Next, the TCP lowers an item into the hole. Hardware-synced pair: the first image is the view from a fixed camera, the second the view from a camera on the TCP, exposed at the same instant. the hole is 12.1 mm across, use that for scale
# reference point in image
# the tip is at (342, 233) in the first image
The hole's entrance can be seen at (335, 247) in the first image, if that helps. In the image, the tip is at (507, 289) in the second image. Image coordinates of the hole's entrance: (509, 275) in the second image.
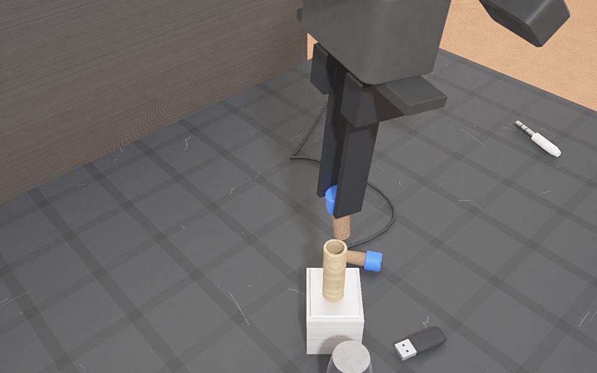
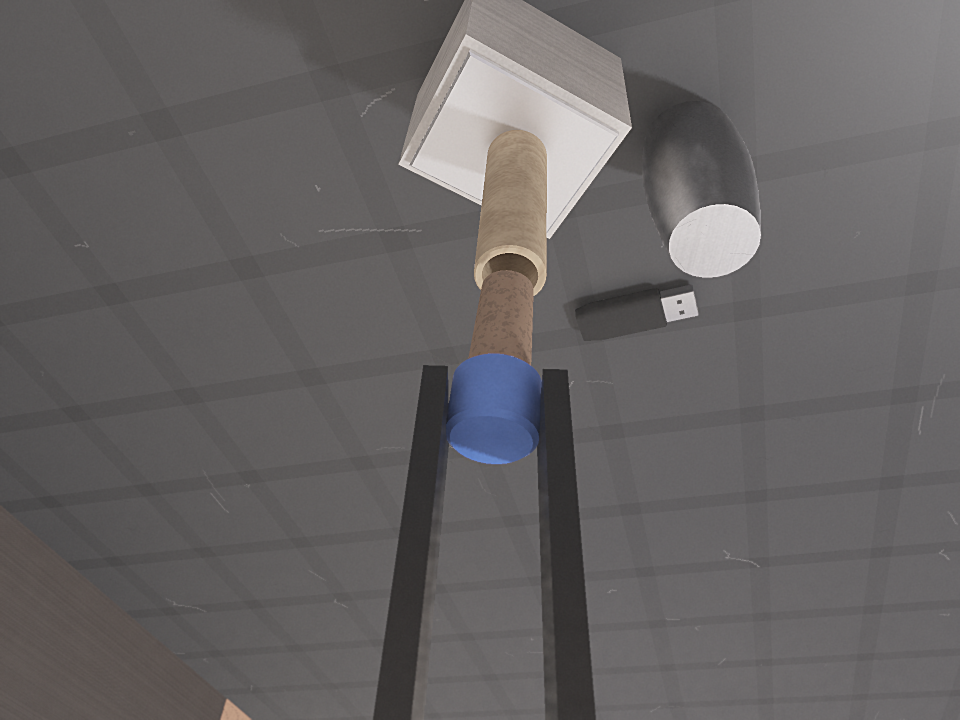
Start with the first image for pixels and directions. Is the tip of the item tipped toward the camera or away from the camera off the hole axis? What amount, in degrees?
away, 1°
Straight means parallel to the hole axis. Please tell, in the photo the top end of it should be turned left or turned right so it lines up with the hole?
right
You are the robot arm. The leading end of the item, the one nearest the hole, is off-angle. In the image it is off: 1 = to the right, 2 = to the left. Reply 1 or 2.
1
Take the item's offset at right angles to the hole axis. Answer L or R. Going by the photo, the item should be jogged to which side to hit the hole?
L
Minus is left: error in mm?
3.9 mm
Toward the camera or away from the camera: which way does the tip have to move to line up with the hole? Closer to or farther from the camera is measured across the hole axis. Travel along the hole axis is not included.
toward
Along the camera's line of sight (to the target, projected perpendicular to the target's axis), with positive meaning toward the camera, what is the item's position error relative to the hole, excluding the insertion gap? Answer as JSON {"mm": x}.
{"mm": -2.8}
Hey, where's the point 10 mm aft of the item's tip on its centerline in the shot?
(341, 223)
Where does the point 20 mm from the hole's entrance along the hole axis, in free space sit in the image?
(336, 226)
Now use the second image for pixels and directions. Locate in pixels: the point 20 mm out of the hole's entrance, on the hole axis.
(506, 338)
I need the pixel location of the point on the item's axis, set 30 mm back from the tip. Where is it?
(494, 408)
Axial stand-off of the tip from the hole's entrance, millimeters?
10.5 mm
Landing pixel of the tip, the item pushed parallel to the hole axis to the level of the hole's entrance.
(509, 258)
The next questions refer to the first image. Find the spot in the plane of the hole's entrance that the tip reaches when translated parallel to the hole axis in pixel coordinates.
(341, 244)
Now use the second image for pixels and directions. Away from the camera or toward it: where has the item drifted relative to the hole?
Toward it
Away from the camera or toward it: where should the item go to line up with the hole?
Away from it
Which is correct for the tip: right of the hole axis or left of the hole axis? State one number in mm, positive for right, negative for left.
-0.3
